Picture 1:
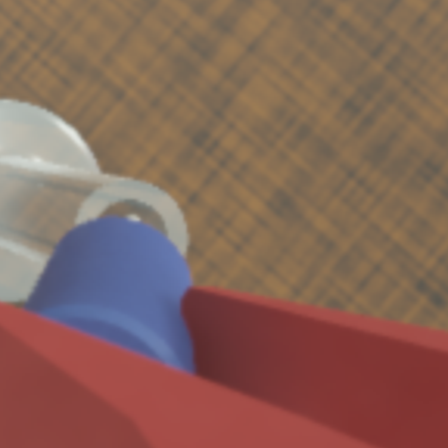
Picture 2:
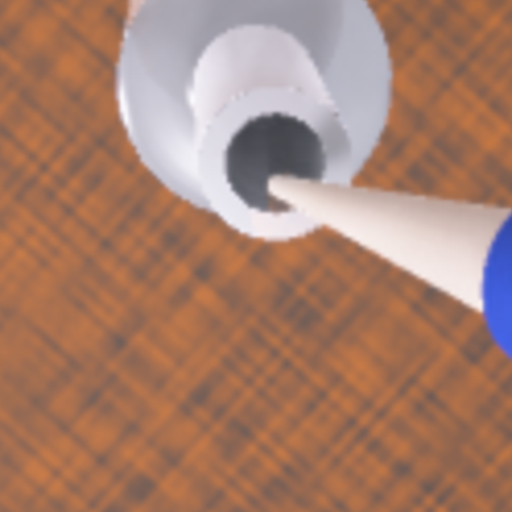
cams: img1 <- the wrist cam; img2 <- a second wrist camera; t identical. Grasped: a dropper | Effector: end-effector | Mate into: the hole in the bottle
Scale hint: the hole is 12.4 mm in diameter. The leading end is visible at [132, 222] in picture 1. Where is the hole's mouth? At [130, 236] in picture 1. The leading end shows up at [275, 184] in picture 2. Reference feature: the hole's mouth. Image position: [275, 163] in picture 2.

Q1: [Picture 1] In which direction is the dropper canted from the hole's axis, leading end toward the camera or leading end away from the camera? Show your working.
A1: Leading end at [132, 222]
50 mm back along its center line: [117, 282]
If it were straight, that would be at [339, 277]
The difference has a component of 183.8 px toward the camera
At about 8.03 px/mm, that's 183.8 / 8.03 = 22.9 mm
Its tail end leans asin(22.9 / 50) = 27° that way, so its leading end points away from the camera
Answer: Away
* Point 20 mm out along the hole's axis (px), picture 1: [199, 256]
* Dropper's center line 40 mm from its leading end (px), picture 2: [491, 258]
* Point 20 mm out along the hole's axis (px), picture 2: [286, 207]
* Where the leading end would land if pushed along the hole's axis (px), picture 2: [275, 183]
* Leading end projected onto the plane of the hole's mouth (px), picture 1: [130, 221]
